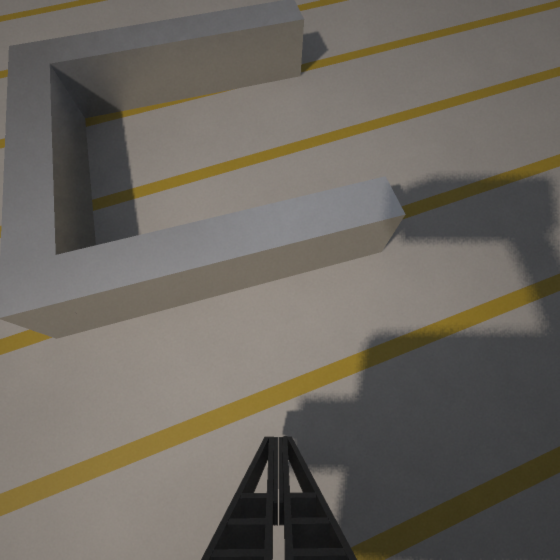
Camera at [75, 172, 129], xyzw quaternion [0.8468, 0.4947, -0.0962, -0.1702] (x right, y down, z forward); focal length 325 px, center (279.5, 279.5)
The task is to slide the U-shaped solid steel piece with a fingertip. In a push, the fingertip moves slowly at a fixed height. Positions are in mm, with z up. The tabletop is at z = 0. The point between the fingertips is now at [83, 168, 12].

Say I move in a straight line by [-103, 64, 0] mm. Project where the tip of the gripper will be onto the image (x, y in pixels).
[290, 154]

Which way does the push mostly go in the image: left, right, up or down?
up

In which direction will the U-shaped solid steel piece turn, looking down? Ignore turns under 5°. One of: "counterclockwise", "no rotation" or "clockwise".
counterclockwise

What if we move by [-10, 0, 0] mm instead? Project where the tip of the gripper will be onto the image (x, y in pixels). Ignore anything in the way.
[263, 416]

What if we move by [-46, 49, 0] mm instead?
[329, 265]

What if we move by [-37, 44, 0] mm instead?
[329, 290]
